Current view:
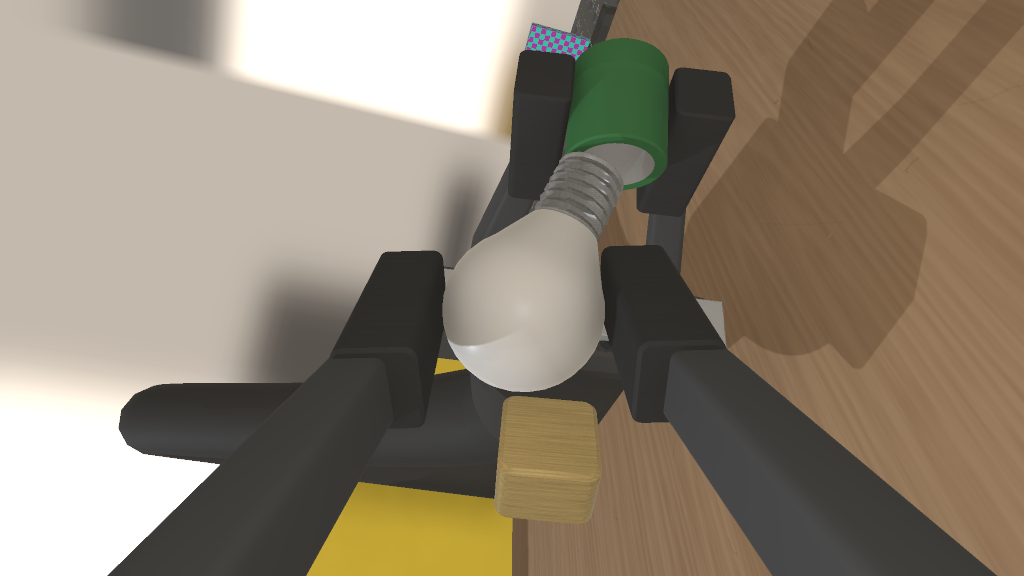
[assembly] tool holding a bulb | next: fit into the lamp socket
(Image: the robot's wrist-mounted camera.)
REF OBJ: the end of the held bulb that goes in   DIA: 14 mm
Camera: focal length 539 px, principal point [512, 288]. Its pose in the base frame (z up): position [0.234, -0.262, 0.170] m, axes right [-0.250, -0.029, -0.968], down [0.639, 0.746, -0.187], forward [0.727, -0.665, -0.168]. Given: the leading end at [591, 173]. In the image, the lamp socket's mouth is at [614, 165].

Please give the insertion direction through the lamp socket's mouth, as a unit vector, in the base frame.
[-0.39, -0.92, 0.01]

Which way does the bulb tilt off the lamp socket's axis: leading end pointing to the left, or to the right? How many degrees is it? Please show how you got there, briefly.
Leading end at [591, 173]
30 mm back along its center line: [526, 304]
If it were straight, that would be at [581, 320]
The difference has a component of 55.8 px to the left
At about 5.6 px/mm, that's 55.8 / 5.6 = 10.0 mm
Its tail end leans asin(10.0 / 30) = 19° that way, so its leading end points to the right
Answer: right, 19°

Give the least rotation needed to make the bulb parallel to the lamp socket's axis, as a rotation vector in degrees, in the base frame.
[-18, 8, 4]

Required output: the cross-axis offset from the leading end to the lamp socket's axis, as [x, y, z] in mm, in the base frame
[-0.9, 0.3, -4.2]

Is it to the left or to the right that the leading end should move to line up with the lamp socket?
right

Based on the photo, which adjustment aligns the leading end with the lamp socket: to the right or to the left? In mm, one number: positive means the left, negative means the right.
-4.3

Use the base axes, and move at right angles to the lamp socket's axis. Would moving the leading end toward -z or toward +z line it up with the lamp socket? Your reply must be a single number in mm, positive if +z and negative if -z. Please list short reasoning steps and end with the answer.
Move to the right ≈ 4.3 mm, along [-0.32, 0.12, -0.94]
Move further from the camera ≈ 0.5 mm, along [0.86, -0.37, -0.34]
z: 4.3 × -0.94 + 0.5 × -0.34 = -4.2 mm
Answer: -4.2

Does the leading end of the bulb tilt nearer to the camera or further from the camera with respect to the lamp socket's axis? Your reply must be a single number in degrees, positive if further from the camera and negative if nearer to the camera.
3

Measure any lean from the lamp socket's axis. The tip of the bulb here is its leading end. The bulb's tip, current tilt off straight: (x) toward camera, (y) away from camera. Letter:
y

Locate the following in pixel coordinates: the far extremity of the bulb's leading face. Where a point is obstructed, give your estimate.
[590, 192]

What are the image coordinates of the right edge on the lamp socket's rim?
[654, 166]

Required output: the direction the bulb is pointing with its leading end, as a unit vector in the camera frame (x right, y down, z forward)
[0.44, -0.85, 0.30]

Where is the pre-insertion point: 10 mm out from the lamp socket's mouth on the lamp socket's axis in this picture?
[612, 211]

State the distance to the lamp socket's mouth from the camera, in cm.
11.1 cm

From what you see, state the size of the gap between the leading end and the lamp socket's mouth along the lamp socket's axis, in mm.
2.3 mm

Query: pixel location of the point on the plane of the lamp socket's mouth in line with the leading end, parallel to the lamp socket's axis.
[592, 163]

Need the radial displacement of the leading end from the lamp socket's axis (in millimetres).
4.4 mm
